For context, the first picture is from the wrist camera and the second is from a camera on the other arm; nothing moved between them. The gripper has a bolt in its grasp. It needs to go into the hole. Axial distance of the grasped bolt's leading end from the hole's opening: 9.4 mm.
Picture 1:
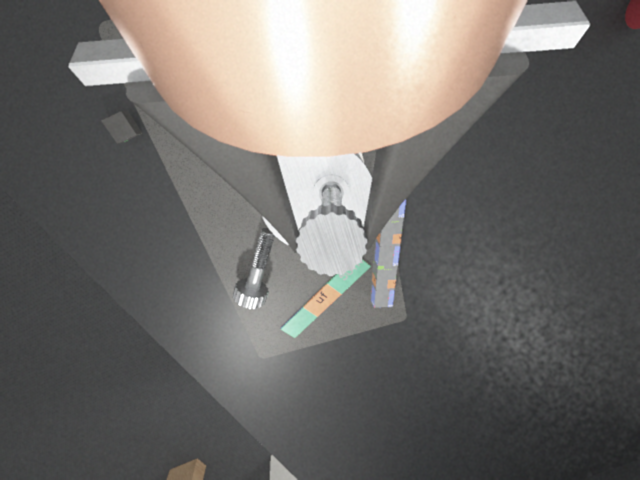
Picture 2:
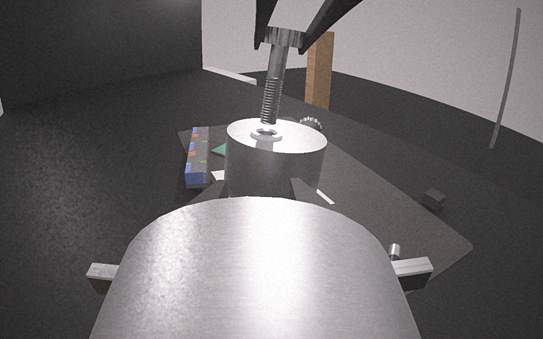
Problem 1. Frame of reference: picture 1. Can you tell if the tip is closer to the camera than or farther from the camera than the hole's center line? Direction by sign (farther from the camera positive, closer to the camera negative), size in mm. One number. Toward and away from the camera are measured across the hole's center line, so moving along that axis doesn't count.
-0.8
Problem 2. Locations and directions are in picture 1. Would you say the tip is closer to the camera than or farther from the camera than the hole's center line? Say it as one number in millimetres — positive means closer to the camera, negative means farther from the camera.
0.8
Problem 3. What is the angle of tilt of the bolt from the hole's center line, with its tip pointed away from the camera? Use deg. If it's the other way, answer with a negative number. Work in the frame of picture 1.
1
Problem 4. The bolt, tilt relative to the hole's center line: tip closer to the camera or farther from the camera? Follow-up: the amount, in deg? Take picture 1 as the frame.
farther, 1°
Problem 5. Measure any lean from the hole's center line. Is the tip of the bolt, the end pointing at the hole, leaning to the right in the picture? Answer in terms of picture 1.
Yes
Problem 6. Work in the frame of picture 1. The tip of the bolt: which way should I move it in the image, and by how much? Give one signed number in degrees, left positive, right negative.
2°
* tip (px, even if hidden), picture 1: (331, 196)
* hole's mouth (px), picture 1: (331, 193)
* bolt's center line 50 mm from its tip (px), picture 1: (331, 219)
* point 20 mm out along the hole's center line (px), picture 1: (331, 201)
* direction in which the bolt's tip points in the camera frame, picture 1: [0.04, -0.44, 0.90]
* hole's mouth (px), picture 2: (266, 131)
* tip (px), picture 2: (268, 122)
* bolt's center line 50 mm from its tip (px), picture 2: (276, 69)
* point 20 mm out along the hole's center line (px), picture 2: (269, 111)
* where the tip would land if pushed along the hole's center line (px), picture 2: (266, 131)
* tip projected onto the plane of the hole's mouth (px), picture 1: (331, 192)
